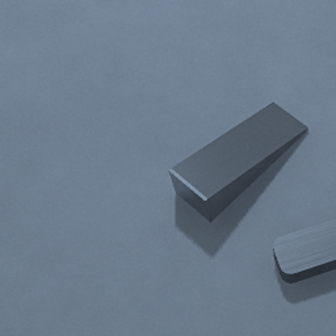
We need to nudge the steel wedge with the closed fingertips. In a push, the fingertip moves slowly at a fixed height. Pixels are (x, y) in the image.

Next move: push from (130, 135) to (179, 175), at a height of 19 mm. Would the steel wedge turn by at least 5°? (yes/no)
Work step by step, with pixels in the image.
In the image, it goes mostly right.
The center of mass is at (229, 165). Projected to the push's height, it's at (227, 156).
The push's line passes below the center of mass.
Pushing right, below the center of mass, turns it counterclockwise.
Answer: yes
